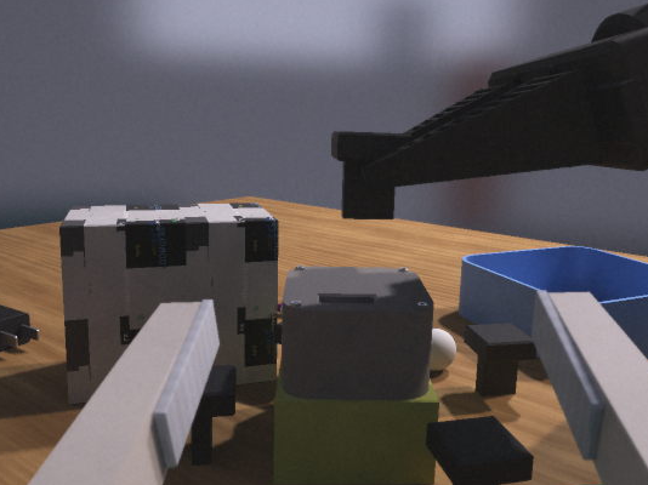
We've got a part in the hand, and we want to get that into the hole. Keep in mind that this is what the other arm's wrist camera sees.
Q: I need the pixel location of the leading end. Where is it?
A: [367, 218]
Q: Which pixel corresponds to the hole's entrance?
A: [347, 298]
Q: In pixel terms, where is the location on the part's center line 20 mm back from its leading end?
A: [369, 165]
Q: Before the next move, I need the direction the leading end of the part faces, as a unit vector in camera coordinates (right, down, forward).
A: [-0.03, 0.99, 0.14]
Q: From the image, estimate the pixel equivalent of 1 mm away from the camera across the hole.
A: 0.8
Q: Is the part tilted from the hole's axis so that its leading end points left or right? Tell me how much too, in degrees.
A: 0°
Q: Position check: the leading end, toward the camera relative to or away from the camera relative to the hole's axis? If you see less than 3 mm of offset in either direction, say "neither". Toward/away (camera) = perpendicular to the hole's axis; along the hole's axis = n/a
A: neither
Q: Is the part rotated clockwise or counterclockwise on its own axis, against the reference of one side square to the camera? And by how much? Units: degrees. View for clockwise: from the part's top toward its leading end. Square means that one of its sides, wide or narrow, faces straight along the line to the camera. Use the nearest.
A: 8° counterclockwise
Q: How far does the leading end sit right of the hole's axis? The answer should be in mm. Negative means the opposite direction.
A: 6.5
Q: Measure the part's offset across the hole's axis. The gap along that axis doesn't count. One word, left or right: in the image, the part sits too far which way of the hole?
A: right
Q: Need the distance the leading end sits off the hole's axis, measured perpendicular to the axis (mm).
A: 6.6
